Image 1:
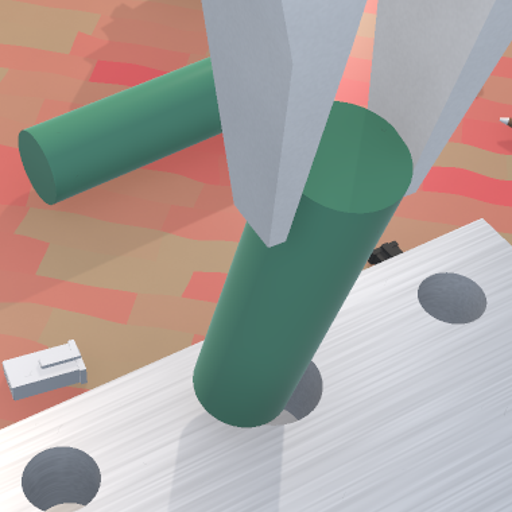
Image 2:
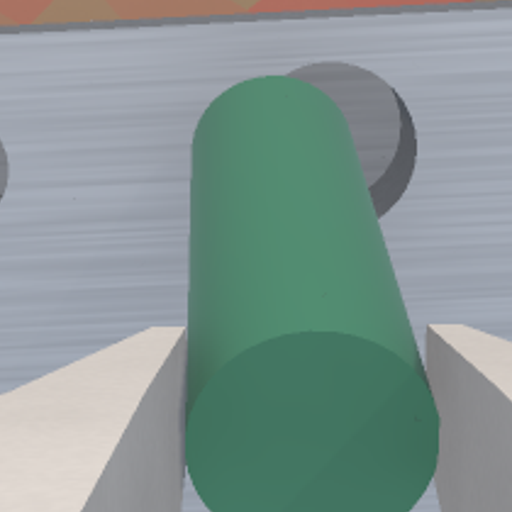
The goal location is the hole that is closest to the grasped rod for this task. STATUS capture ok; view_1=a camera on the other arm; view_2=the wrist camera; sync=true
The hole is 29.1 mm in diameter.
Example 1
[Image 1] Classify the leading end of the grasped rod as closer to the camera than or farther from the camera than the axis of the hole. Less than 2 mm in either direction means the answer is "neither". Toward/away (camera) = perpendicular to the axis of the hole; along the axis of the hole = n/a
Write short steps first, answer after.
Tip at (241, 383), hole at (270, 382)
Gap along the axis ≈ 5.3 mm
Pushed straight in, it lands at (239, 394)
Its miss has a component of 17.0 px closer to the camera
Scale that way ≈ 2.9 px/mm
Offset = 17.0 / 2.9 = 5.9 mm
So: Closer
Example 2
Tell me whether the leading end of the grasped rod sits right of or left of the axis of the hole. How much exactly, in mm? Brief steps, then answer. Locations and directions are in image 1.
Tip at (241, 383), hole at (270, 382)
Gap along the axis ≈ 5.3 mm
Pushed straight in, it lands at (239, 394)
Its miss has a component of 28.0 px left
Scale that way ≈ 3.66 px/mm
Offset = 28.0 / 3.66 = 7.7 mm
So: 7.7 mm left
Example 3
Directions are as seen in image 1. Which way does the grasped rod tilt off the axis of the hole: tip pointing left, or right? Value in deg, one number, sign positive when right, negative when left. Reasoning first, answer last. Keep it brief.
Tip at (241, 383)
50 mm back along its center line: (290, 276)
If it were straight, that would be at (259, 248)
The difference has a component of 34.3 px right
At about 4.47 px/mm, that's 34.3 / 4.47 = 7.7 mm
Its back end leans asin(7.7 / 50) = 9° that way, so its tip points left
So: -9
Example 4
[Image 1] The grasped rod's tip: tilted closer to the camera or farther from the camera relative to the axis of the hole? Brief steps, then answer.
Tip at (241, 383)
50 mm back along its center line: (290, 276)
If it were straight, that would be at (259, 248)
The difference has a component of 20.4 px closer to the camera
At about 3.23 px/mm, that's 20.4 / 3.23 = 6.3 mm
Its back end leans asin(6.3 / 50) = 7° that way, so its tip points farther from the camera
So: Farther
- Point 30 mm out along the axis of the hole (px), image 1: (283, 309)
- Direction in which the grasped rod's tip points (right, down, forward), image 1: [-0.16, 0.41, 0.90]
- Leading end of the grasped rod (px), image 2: (272, 154)
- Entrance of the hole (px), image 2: (330, 149)
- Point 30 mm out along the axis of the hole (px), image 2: (338, 178)
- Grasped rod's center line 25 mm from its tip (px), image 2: (280, 211)
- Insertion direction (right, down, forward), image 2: [0.00, -0.21, 0.98]
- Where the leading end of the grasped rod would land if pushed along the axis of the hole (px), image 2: (272, 149)
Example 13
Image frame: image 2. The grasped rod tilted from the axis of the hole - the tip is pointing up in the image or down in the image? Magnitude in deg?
11° up
